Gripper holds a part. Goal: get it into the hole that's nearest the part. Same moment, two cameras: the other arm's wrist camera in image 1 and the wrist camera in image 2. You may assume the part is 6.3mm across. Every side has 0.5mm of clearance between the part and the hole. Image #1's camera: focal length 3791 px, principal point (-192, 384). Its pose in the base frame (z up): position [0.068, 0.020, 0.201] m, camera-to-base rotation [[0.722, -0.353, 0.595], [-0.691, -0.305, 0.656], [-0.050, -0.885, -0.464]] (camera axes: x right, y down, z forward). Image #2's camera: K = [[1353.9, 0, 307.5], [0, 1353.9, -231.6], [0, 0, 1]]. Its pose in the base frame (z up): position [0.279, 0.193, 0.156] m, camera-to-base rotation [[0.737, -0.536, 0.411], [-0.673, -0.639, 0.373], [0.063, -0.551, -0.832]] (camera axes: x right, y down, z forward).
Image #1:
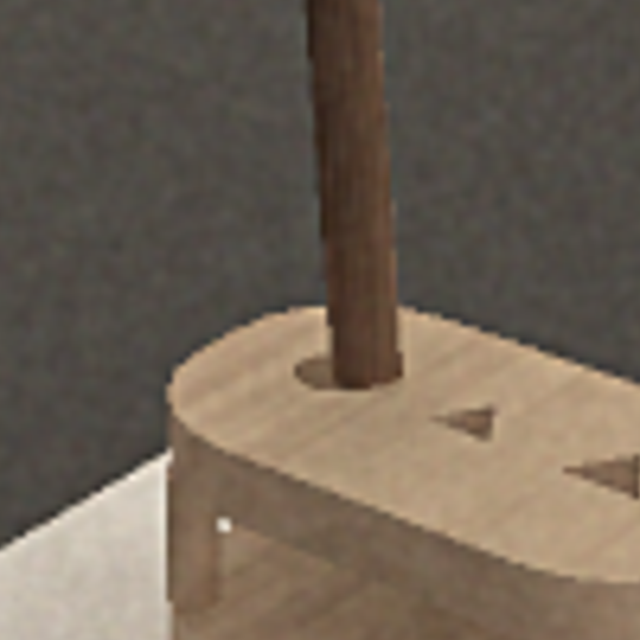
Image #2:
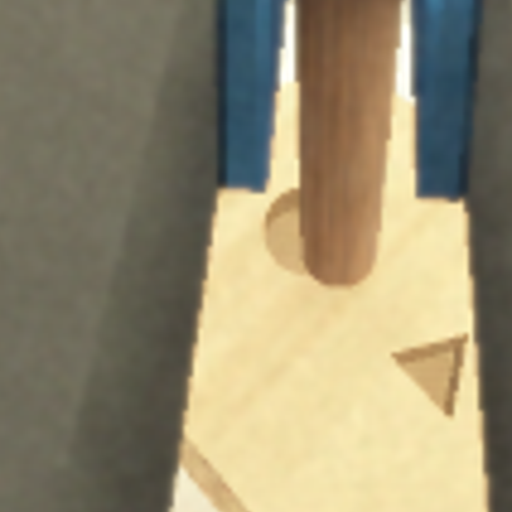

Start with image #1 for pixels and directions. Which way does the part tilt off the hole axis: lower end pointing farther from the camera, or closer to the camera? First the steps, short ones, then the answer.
If it were straight, the part would be seen about 62° from end-on
It's seen about 66° from end-on
Its upper end leans 66 - 62 = 4° farther from the camera, so its lower end points closer to the camera
So: closer
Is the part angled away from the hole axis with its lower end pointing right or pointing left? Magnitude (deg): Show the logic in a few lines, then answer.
Lower end at (367, 374)
30 mm back along its center line: (345, 57)
If it were straight, that would be at (373, 63)
The difference has a component of 28.0 px left
At about 11.77 px/mm, that's 28.0 / 11.77 = 2.4 mm
Its upper end leans asin(2.4 / 30) = 5° that way, so its lower end points right
So: right, 5°
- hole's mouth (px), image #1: (334, 372)
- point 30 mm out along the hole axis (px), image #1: (339, 63)
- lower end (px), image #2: (339, 248)
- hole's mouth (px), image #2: (306, 230)
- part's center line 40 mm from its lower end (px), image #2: (347, 24)
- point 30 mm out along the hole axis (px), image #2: (335, 105)
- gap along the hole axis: 0.5 mm
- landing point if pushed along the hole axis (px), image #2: (339, 250)
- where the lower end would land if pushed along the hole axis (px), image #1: (367, 379)
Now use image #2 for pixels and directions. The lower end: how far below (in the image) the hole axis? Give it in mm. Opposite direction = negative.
1.6
